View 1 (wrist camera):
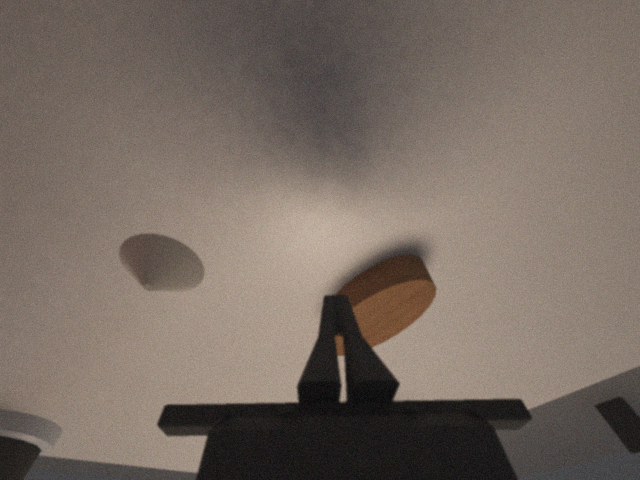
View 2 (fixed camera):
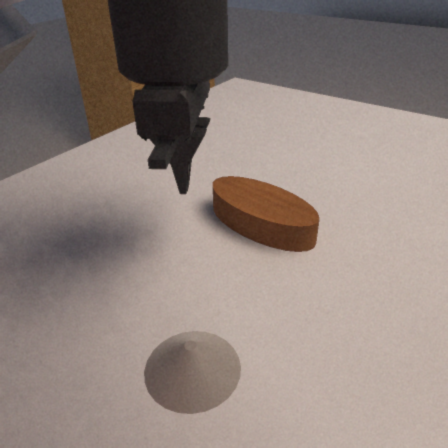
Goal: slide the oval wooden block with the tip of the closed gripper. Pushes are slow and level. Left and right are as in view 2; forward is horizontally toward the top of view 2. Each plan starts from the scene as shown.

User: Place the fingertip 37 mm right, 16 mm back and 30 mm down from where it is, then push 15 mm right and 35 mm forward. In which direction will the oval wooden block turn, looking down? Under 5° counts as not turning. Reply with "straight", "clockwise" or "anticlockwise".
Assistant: straight

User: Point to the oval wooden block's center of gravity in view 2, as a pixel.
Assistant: (262, 211)

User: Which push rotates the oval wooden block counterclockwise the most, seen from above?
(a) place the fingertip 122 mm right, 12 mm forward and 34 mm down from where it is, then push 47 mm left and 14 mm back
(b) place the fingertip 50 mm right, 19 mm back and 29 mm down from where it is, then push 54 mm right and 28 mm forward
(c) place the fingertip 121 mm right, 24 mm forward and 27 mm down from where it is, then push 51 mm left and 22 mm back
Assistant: (b)

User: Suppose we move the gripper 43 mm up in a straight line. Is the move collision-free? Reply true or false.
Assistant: true
